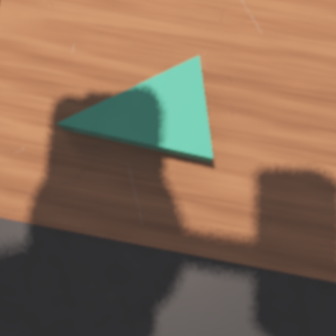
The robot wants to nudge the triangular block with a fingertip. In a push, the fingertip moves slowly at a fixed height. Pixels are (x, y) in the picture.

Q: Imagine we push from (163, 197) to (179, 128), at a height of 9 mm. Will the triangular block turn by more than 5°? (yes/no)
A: yes
